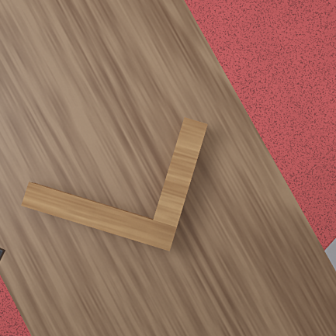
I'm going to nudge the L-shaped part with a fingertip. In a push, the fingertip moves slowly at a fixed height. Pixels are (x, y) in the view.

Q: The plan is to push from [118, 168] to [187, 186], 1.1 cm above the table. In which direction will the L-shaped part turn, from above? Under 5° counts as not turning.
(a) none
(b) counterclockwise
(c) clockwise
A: c
